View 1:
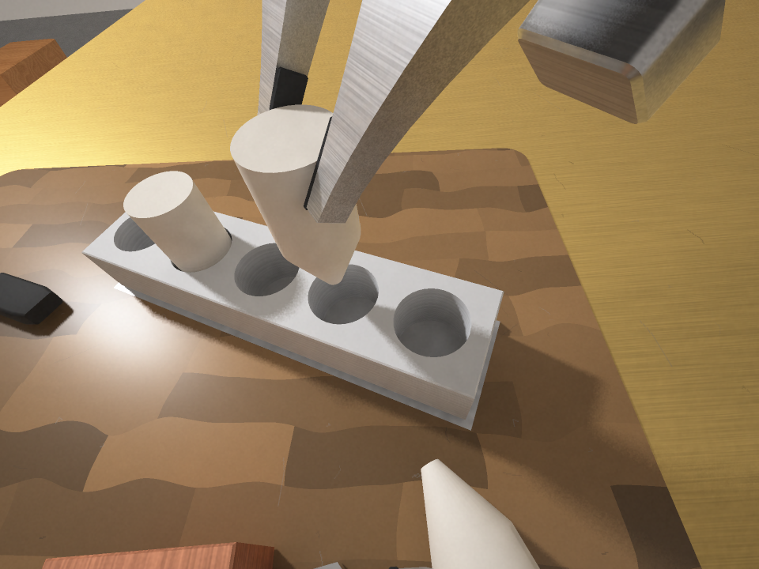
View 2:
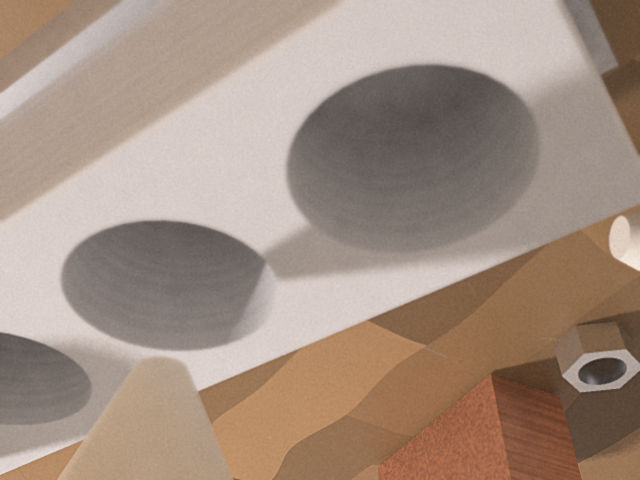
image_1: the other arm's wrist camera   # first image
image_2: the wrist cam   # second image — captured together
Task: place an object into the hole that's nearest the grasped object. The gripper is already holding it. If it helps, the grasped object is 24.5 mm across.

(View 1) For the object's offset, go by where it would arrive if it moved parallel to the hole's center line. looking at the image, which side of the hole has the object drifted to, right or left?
left
